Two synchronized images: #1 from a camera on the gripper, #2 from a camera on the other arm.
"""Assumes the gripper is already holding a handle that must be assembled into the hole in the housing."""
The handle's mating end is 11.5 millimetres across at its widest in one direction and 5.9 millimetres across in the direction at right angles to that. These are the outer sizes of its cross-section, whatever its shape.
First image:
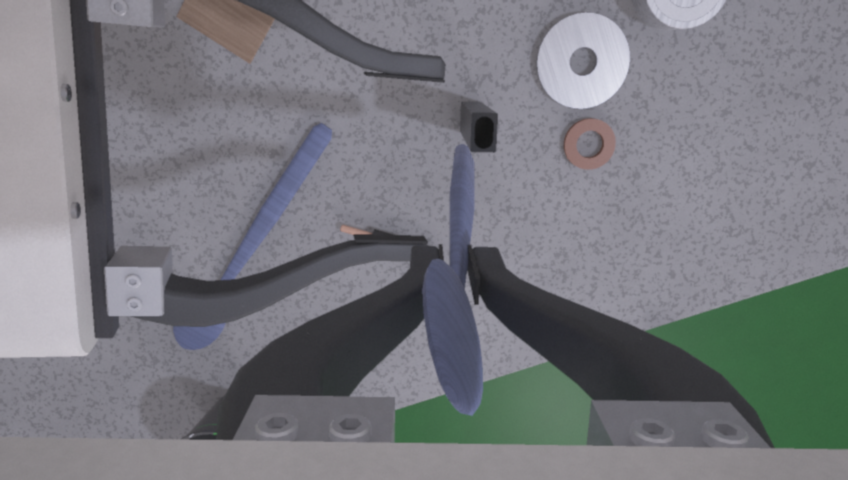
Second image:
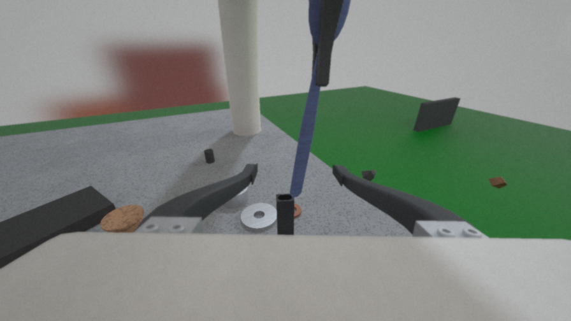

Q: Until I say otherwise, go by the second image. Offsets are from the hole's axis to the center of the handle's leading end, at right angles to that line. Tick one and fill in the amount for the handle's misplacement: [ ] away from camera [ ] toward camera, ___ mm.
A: Toward camera, 7 mm

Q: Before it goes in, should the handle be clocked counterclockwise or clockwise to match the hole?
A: clockwise

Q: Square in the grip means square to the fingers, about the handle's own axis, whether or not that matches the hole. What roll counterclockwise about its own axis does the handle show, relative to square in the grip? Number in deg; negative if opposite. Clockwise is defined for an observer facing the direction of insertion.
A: 25

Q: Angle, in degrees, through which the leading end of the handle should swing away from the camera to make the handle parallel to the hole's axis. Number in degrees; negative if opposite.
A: -4

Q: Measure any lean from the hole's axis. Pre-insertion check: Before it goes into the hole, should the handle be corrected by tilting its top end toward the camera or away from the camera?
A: Its top end should be tilted 4° away from the camera.
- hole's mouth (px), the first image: (484, 132)
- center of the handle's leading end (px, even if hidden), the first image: (464, 154)
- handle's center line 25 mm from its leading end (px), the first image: (463, 172)
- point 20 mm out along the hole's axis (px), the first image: (489, 138)
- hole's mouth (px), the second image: (285, 197)
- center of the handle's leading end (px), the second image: (295, 195)
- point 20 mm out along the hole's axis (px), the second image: (284, 179)
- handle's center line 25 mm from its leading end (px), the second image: (299, 172)
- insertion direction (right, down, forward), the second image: [0.01, 0.88, 0.48]
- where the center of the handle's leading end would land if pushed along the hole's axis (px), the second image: (294, 202)
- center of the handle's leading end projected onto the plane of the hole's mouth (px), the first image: (463, 152)
